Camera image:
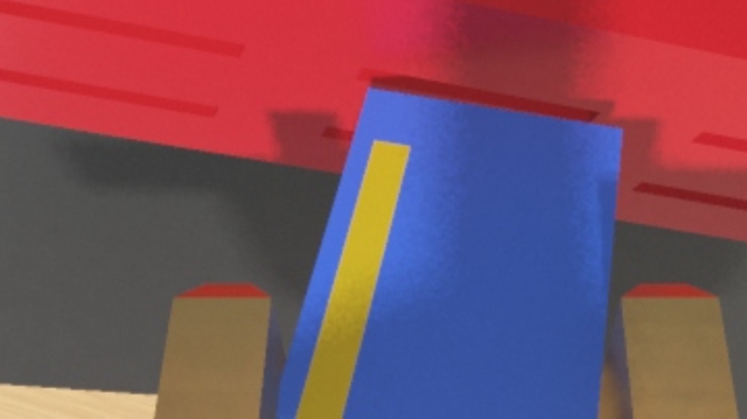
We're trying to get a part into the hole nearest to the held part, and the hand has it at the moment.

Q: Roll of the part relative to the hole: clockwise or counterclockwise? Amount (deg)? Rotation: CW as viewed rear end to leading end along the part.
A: counterclockwise, 19°

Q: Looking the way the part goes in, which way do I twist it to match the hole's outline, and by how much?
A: Clockwise, 19°

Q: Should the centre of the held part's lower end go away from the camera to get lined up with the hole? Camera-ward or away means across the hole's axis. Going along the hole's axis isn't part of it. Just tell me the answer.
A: yes

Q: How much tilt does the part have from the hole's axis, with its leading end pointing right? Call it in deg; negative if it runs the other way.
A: 8

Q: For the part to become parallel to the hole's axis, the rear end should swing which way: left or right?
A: right

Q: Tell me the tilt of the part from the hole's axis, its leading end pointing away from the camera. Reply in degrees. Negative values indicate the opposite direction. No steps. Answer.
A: 13

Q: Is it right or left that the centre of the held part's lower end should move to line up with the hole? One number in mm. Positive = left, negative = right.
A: 1.3

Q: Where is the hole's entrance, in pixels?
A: [479, 96]

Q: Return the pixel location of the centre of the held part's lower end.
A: [493, 113]

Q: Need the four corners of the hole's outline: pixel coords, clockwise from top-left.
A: [362, 67], [600, 112], [589, 123], [355, 79]

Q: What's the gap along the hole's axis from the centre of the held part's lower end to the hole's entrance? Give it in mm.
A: 3.5 mm

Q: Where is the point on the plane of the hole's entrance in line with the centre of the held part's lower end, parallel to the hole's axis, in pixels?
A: [494, 80]

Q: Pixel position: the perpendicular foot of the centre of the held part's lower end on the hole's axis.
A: [479, 128]
